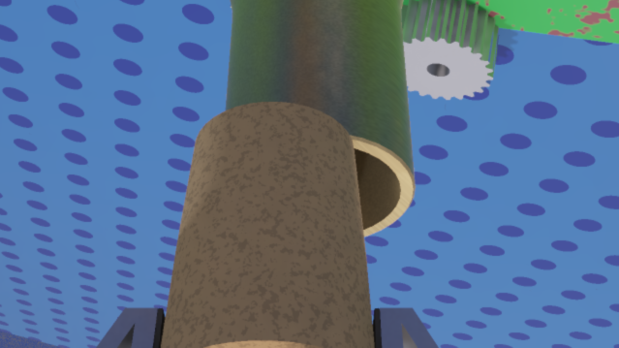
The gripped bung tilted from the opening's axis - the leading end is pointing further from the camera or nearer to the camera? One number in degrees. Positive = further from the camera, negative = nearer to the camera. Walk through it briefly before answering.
Leading end at (274, 152)
30 mm back along its center line: (268, 336)
If it were straight, that would be at (268, 336)
The difference has a component of 0.0 px further from the camera
At about 3.46 px/mm, that's 0.0 / 3.46 = 0.0 mm
Its rear end leans asin(0.0 / 30) = 0° that way
So: 0

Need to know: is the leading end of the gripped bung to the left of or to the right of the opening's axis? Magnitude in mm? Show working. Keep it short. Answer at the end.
Leading end at (274, 152), opening at (317, 193)
Gap along the axis ≈ 1.0 mm
Pushed straight in, it lands at (274, 146)
Its miss has a component of 43.4 px to the left
Scale that way ≈ 6.38 px/mm
Offset = 43.4 / 6.38 = 6.8 mm
So: 6.8 mm left

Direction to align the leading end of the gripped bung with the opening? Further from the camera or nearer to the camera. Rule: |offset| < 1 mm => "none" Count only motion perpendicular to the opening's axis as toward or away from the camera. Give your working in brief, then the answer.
Leading end at (274, 152), opening at (317, 193)
Gap along the axis ≈ 1.0 mm
Pushed straight in, it lands at (274, 146)
Its miss has a component of 46.5 px nearer to the camera
Scale that way ≈ 3.72 px/mm
Offset = 46.5 / 3.72 = 12.5 mm
So: further

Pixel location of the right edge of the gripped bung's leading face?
(353, 153)

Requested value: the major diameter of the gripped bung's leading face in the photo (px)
159

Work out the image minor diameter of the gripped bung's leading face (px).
95

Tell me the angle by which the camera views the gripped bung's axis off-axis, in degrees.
53

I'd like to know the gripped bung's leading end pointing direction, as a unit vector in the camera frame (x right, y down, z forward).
[0.00, -0.76, 0.65]

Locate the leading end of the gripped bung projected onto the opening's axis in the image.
(317, 199)

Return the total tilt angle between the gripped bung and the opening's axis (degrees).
0
